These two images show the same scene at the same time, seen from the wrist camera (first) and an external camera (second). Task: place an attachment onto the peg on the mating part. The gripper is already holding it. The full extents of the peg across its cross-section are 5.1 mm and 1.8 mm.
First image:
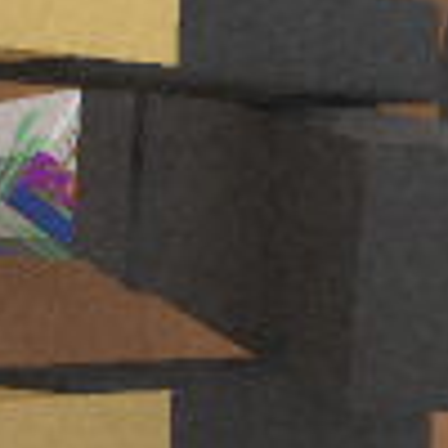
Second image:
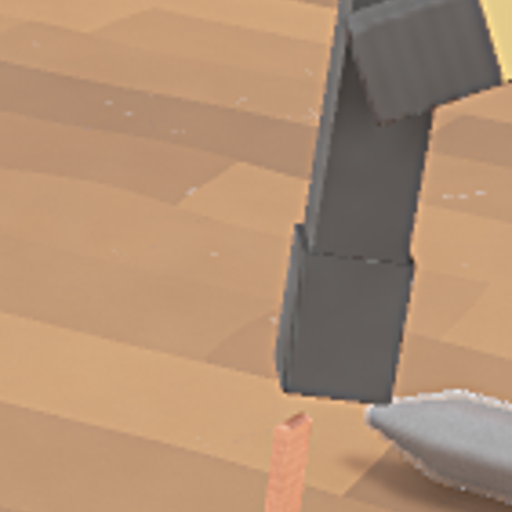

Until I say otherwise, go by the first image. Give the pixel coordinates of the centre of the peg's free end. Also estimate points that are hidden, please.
[172, 169]
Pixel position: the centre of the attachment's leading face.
[151, 158]
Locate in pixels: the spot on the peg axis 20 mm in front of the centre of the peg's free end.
[264, 164]
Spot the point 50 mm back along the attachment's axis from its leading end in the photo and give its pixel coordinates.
[393, 257]
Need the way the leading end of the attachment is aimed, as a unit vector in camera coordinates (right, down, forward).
[-0.53, -0.13, 0.84]
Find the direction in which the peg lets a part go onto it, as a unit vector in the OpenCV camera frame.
[-0.57, 0.00, 0.82]
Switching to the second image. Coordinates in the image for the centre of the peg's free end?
[294, 418]
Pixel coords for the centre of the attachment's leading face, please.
[330, 381]
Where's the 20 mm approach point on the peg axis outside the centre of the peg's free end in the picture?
[315, 252]
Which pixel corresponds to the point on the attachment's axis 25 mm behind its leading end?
[367, 160]
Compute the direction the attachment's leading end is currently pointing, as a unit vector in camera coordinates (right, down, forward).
[-0.12, 0.94, 0.33]
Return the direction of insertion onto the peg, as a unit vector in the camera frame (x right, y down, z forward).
[-0.06, 0.89, 0.45]
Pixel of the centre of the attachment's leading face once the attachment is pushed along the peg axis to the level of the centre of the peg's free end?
[325, 423]
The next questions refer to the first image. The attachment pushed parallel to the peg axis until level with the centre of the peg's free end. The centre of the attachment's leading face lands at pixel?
[130, 160]
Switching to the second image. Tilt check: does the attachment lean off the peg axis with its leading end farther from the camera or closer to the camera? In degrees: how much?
closer, 8°
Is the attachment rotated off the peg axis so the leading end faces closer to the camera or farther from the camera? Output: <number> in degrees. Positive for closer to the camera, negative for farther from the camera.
8
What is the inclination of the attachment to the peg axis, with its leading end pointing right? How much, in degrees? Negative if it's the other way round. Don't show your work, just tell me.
-2
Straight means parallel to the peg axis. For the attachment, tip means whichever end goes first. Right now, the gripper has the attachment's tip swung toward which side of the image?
Left
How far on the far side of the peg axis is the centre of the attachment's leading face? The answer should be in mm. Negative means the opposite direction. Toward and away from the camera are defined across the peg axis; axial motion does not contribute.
-0.2
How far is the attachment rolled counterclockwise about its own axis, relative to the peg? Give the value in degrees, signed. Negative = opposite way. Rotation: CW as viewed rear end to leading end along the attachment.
34
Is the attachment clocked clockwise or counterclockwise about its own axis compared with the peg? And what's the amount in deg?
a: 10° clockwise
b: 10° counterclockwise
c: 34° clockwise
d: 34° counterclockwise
d
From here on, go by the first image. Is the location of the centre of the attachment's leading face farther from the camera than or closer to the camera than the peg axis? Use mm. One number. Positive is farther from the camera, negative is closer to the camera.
-3.4
